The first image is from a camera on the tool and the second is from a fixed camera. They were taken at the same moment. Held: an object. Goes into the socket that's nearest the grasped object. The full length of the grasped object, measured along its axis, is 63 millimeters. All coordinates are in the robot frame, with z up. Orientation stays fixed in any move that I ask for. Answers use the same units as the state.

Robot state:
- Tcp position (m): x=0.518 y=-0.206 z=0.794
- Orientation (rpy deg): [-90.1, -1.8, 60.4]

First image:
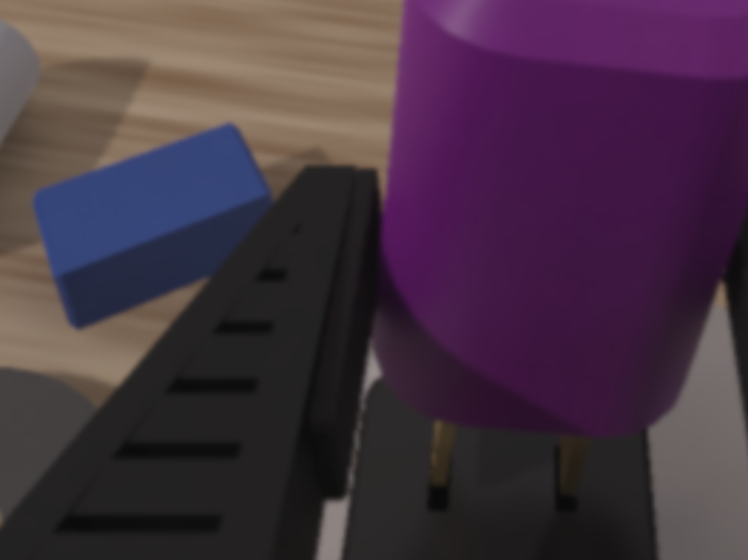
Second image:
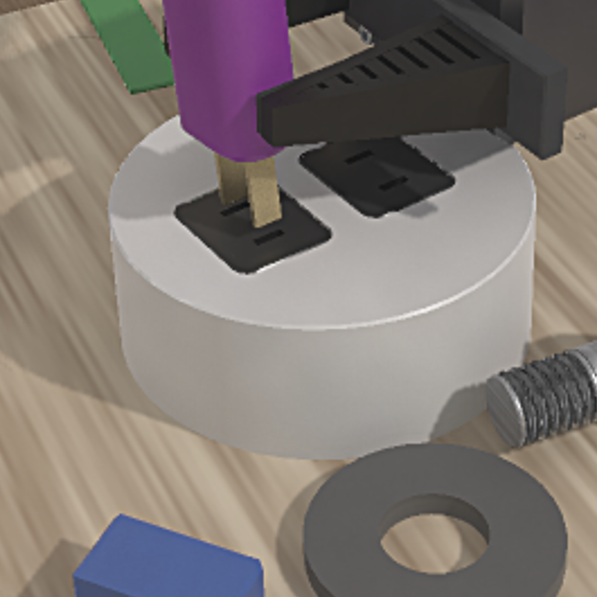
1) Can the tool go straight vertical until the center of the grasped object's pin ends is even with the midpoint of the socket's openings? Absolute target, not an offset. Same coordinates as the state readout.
x=0.518 y=-0.206 z=0.791
